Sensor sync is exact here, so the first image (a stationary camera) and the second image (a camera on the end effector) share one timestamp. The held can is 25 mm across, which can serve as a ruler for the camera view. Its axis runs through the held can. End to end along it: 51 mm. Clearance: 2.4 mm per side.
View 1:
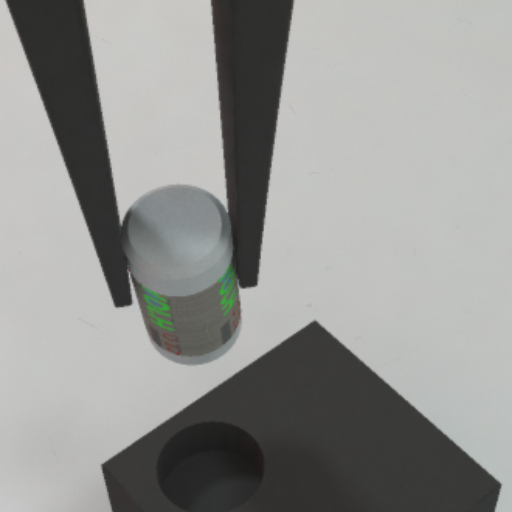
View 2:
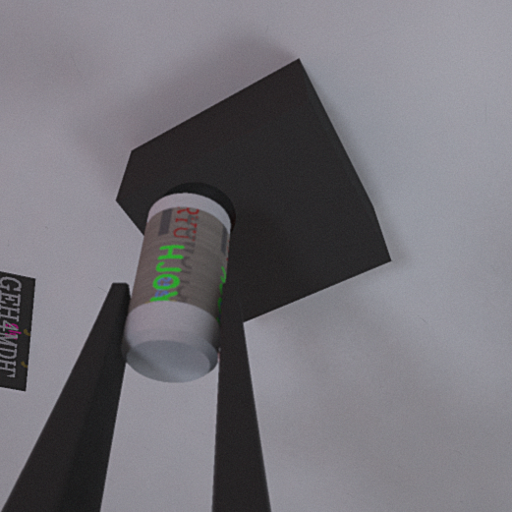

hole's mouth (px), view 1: [210, 466]
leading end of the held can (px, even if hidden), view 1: [194, 324]
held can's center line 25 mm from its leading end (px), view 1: [185, 280]
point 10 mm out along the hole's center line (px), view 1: [208, 446]
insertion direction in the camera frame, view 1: [0.00, 0.66, 0.75]
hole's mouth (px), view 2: [196, 217]
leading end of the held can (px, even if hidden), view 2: [190, 218]
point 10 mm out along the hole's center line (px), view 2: [194, 232]
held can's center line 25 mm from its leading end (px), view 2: [180, 282]
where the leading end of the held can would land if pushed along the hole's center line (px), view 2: [196, 164]
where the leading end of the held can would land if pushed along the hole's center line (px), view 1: [203, 402]
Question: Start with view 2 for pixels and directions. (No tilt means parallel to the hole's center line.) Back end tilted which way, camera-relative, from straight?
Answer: Away from the camera.
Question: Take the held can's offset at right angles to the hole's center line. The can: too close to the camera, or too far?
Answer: Too close
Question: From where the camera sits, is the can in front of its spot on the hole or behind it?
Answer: in front
